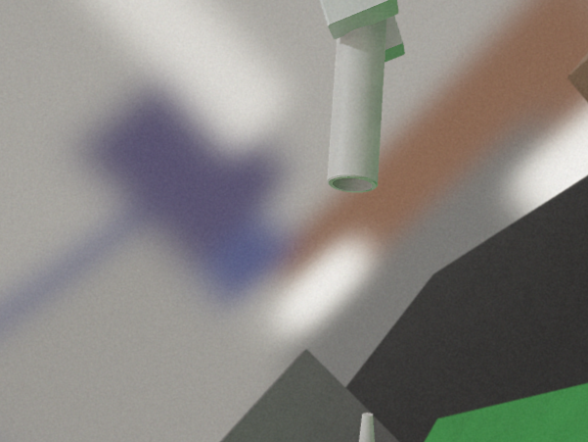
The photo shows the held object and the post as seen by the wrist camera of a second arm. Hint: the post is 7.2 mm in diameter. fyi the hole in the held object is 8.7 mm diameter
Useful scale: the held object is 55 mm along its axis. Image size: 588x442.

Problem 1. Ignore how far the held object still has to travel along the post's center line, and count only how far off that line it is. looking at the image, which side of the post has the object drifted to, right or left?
left
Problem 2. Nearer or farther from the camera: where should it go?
nearer
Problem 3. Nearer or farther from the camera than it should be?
farther
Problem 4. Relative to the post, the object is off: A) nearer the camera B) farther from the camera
B
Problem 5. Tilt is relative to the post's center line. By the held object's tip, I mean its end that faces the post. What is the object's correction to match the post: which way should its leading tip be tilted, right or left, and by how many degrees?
Right, 2 degrees
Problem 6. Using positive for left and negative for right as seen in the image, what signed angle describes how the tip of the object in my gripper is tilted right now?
2°
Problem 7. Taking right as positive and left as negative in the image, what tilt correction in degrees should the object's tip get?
2°
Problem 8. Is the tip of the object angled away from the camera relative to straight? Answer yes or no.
no
